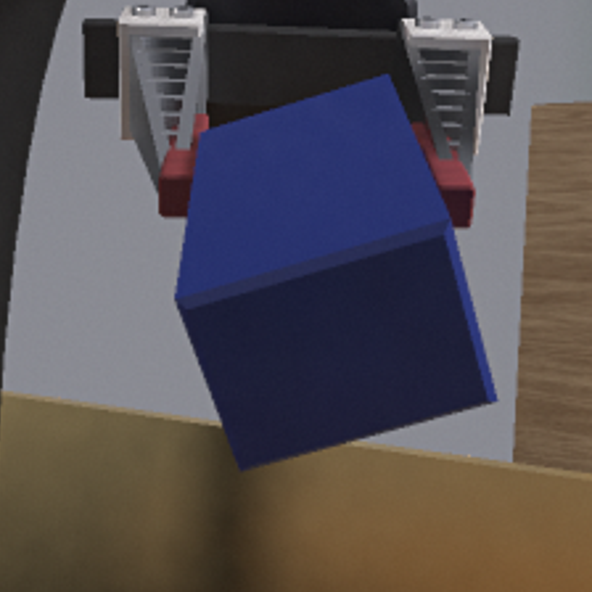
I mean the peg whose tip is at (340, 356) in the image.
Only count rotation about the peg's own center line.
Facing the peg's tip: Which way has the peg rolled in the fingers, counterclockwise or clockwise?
counterclockwise

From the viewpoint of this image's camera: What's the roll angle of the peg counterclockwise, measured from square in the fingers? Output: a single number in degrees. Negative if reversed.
20

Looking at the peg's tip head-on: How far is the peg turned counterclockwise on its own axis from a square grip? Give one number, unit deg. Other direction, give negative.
20
